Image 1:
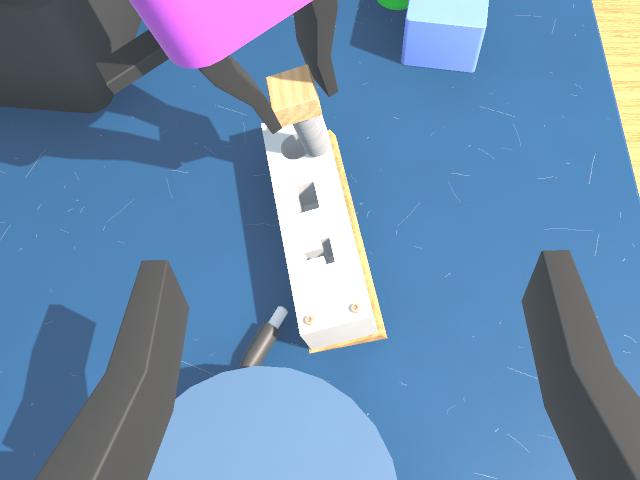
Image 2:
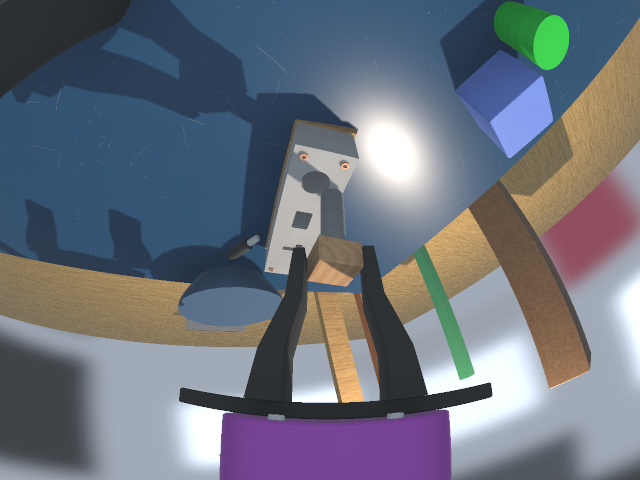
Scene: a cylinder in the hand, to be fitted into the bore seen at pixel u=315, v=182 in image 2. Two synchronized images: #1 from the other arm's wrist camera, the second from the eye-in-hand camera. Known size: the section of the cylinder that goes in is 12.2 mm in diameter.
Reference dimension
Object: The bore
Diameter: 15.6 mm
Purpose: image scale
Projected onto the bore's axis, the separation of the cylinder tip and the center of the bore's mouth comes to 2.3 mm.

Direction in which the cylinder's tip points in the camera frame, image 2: [0.01, -0.81, 0.59]
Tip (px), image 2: (332, 196)
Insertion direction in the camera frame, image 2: [-0.03, -0.80, 0.60]
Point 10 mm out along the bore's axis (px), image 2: (315, 195)
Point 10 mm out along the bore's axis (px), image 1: (290, 135)
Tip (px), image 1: (316, 146)
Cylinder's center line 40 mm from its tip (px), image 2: (333, 260)

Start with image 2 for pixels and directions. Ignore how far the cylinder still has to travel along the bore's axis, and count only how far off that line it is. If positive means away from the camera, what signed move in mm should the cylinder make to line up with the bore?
-8.6 mm

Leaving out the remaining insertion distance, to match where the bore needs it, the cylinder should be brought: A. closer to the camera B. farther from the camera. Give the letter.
A
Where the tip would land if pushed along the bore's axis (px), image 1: (317, 148)
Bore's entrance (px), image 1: (295, 146)
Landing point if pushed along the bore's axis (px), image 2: (331, 193)
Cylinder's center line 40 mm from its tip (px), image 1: (294, 97)
